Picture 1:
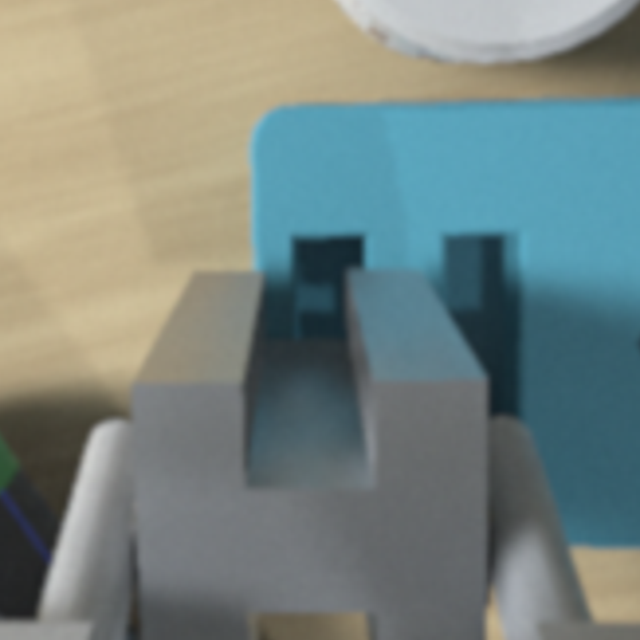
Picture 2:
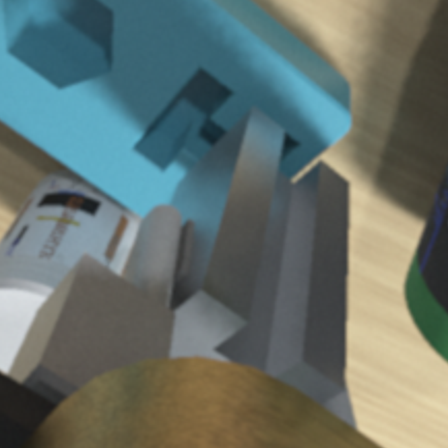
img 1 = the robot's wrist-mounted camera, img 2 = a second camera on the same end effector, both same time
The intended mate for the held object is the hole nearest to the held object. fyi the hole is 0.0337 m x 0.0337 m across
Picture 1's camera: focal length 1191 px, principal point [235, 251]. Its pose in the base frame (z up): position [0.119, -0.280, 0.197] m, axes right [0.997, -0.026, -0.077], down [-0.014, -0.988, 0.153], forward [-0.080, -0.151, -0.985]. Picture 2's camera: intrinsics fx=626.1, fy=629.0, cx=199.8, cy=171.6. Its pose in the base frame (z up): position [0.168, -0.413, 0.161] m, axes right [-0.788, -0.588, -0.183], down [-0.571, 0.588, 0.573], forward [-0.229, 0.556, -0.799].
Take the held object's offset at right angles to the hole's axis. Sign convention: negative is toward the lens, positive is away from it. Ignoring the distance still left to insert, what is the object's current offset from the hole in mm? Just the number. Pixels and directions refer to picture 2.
3.6
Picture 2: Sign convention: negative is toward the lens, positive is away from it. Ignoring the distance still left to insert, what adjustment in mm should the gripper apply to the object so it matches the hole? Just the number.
-3.6
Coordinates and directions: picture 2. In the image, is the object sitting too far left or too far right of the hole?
Right
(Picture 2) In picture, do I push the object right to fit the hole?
No
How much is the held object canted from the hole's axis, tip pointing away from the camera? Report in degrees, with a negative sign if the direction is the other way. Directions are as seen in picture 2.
0
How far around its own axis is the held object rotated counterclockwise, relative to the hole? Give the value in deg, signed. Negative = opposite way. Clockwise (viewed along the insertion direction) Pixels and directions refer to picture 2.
0
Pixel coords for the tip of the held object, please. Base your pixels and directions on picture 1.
[307, 379]
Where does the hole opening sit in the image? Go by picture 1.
[407, 345]
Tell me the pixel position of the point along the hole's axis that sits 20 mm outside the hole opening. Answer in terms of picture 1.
[417, 379]
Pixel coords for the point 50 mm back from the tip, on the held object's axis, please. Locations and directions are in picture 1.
[309, 496]
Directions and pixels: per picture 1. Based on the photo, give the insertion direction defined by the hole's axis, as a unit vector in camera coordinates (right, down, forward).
[0.08, -0.15, 0.99]
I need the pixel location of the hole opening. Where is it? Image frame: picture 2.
[212, 147]
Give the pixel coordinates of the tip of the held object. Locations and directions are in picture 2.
[261, 182]
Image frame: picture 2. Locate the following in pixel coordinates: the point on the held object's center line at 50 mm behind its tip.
[231, 321]
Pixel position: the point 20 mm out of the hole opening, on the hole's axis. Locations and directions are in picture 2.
[199, 190]
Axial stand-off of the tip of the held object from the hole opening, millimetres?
5.4 mm
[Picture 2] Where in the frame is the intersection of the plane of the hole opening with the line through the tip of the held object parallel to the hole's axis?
[263, 170]
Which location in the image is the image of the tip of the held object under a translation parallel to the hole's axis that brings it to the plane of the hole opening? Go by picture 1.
[308, 370]
